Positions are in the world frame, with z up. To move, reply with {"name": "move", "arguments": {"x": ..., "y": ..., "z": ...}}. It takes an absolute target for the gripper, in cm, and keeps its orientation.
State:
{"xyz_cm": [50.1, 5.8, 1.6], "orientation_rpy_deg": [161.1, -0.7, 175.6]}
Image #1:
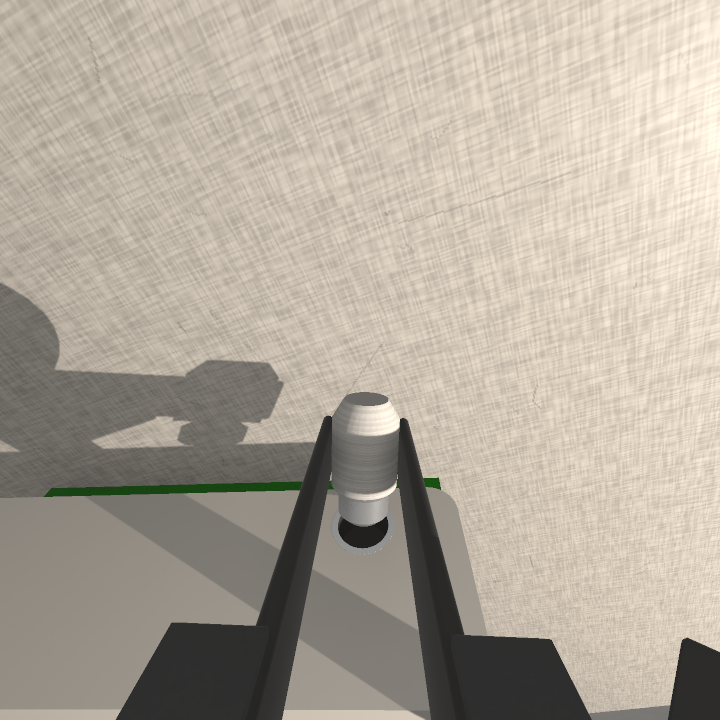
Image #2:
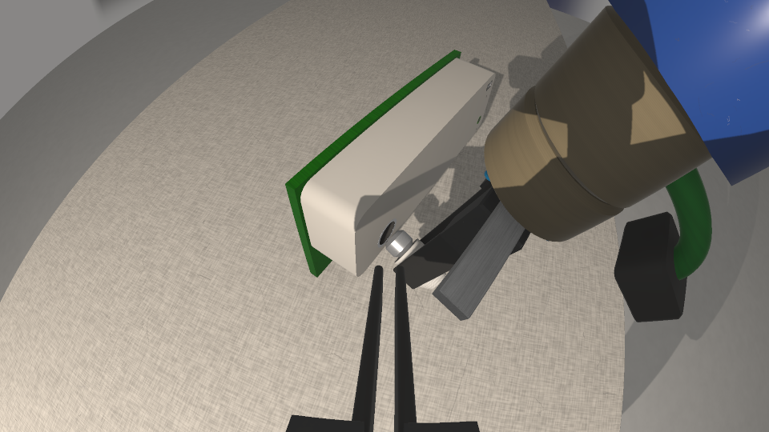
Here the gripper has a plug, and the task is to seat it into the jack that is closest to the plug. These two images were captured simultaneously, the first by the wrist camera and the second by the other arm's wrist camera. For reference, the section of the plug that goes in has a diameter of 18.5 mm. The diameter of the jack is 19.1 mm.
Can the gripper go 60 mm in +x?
{"name": "move", "arguments": {"x": 56.1, "y": 5.8, "z": 1.6}}
